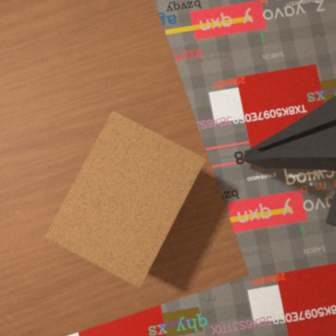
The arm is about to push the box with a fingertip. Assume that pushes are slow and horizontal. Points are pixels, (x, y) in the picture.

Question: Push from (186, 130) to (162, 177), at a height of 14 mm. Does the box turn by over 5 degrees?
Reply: Yes
